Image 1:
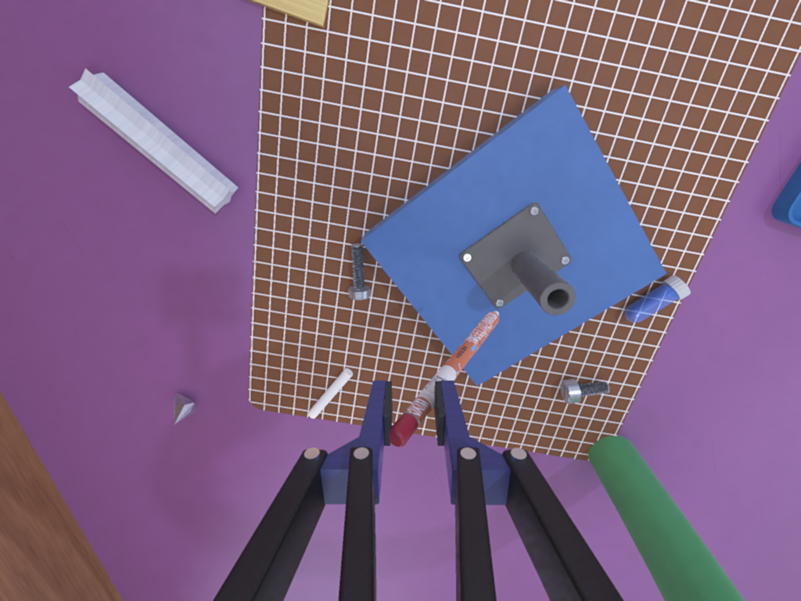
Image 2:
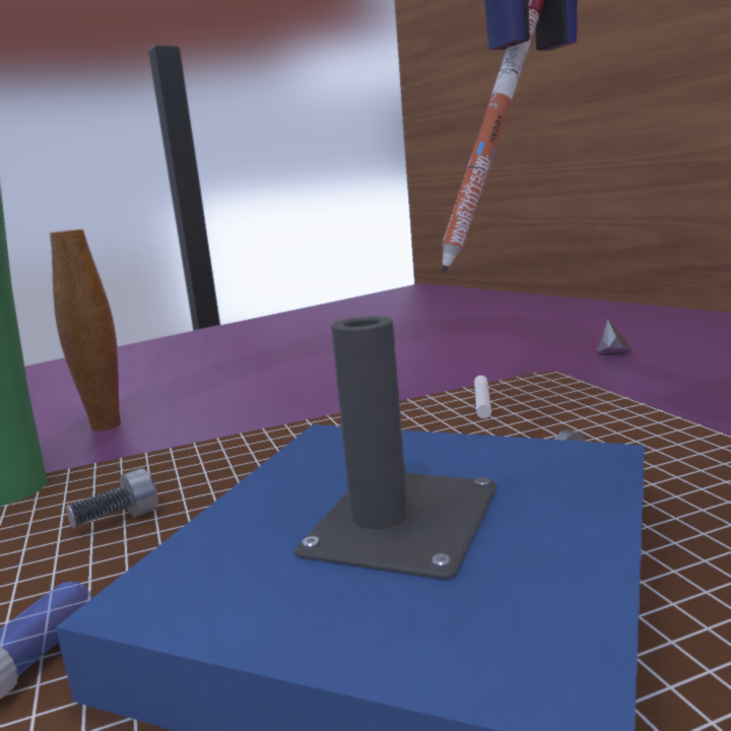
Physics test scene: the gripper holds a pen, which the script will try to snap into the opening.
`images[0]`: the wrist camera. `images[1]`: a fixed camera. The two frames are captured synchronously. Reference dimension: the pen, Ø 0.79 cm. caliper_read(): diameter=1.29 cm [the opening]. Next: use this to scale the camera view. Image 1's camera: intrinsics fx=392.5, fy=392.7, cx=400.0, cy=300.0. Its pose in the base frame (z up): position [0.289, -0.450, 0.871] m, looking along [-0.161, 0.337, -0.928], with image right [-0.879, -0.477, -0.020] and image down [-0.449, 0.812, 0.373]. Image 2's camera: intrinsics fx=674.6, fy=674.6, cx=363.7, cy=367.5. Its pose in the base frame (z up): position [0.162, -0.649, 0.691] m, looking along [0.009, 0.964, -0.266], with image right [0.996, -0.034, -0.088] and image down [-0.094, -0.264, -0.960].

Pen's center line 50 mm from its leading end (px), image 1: (466, 350)

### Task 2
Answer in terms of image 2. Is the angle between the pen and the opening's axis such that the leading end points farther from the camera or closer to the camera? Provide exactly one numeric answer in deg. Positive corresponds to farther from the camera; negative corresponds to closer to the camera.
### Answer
-20.1

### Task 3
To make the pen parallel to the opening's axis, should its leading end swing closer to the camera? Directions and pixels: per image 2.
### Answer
No
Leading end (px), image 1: (498, 311)

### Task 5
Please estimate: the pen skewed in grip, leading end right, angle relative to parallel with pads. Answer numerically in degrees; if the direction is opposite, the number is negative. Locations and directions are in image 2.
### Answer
-29.6
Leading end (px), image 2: (443, 272)
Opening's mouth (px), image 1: (558, 299)
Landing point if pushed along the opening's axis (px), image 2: (445, 303)
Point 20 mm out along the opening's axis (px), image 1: (570, 312)
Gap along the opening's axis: 12 mm
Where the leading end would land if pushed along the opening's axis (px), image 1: (494, 303)

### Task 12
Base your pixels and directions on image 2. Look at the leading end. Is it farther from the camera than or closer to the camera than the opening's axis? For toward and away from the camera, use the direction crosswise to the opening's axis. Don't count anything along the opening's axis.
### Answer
Farther
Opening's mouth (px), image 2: (361, 322)
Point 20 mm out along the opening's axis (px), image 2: (356, 265)

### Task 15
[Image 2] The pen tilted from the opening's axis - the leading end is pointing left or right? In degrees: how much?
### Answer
Left, 22.4°

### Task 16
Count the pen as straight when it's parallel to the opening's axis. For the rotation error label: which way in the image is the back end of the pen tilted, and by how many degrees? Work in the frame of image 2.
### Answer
Right, 22.4°
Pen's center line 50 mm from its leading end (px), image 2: (484, 150)

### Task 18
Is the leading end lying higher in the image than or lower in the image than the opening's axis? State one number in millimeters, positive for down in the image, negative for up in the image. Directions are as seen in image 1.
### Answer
3

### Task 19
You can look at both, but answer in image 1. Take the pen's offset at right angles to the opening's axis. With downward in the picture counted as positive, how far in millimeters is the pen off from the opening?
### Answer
+3 mm
